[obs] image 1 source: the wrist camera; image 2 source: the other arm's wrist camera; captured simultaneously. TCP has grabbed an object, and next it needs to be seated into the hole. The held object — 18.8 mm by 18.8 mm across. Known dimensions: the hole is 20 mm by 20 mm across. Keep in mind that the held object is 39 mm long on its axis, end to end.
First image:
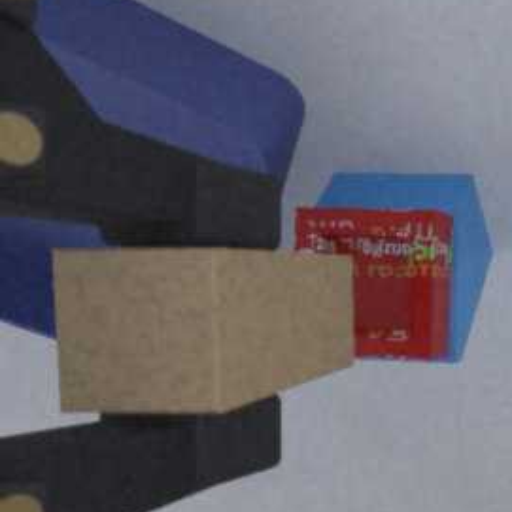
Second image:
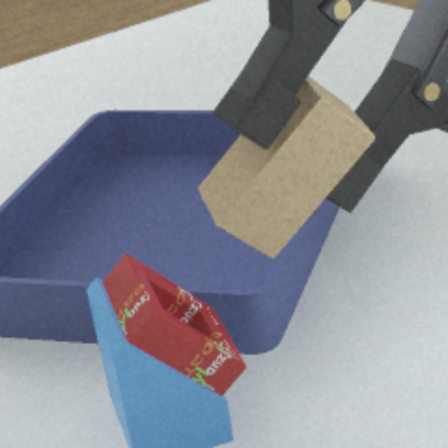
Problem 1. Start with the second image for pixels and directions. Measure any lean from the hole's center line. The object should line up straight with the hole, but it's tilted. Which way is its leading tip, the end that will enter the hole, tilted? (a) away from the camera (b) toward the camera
a

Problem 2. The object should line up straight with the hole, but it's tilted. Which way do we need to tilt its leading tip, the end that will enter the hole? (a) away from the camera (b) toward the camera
b

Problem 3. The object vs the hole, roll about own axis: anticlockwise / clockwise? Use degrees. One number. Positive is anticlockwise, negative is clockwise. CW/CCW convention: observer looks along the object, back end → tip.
+2

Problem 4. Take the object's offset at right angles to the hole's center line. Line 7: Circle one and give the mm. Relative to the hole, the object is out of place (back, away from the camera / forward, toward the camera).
Forward, toward the camera, 4.2 mm

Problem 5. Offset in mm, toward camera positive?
4.2 mm

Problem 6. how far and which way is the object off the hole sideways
4.3 mm left

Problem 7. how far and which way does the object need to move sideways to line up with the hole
4.3 mm right

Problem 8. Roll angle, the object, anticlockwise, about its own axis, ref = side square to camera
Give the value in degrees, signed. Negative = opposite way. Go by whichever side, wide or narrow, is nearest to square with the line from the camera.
+31
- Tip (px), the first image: [299, 310]
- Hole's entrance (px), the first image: [362, 282]
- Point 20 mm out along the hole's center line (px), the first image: [310, 278]
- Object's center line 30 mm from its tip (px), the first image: [188, 324]
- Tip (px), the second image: [234, 223]
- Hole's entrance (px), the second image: [186, 308]
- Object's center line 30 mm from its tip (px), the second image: [310, 131]
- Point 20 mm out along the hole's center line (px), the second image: [235, 249]
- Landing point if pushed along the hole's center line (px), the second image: [170, 300]
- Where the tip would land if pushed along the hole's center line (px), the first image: [368, 310]

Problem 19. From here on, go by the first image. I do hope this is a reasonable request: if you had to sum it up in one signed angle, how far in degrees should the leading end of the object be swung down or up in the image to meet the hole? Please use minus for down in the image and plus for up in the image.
-3°

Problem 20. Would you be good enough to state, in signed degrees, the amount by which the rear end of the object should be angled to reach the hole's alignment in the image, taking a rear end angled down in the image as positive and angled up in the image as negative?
-3°
